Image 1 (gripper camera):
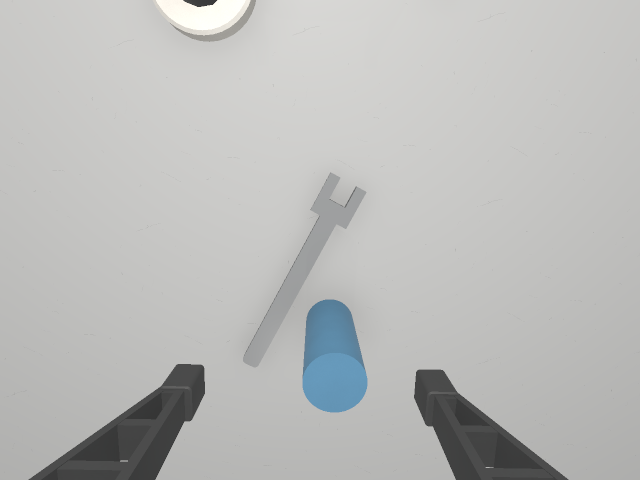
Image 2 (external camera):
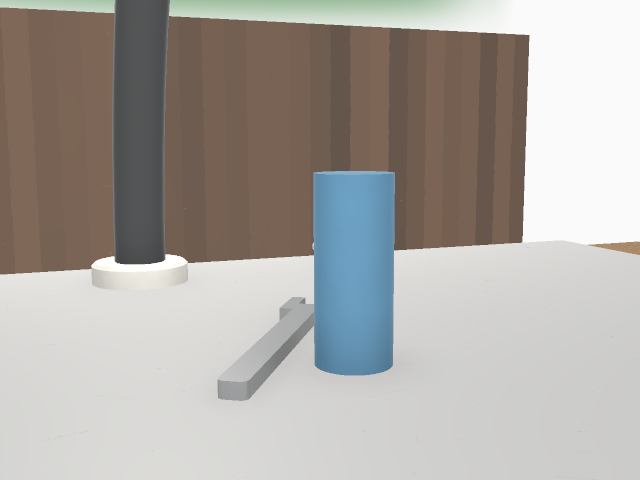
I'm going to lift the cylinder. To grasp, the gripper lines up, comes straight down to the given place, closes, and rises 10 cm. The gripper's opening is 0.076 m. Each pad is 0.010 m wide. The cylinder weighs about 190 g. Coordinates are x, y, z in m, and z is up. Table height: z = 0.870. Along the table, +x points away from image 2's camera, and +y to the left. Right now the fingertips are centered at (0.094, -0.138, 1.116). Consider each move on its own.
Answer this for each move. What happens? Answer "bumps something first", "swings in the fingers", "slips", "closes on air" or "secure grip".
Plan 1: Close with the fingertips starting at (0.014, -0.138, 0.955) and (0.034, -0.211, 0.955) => secure grip
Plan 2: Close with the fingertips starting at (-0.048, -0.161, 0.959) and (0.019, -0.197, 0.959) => bumps something first
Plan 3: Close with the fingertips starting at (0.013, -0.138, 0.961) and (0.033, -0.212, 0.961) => secure grip
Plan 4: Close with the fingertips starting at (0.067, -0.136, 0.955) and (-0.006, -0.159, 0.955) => slips
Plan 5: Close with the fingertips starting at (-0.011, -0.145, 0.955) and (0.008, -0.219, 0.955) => slips
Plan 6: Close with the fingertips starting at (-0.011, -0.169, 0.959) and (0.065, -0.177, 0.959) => secure grip
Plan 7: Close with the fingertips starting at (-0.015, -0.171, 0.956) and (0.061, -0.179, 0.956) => secure grip
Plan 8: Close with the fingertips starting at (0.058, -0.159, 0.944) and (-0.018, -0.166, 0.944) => secure grip
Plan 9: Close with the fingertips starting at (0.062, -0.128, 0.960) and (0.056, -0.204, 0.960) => closes on air
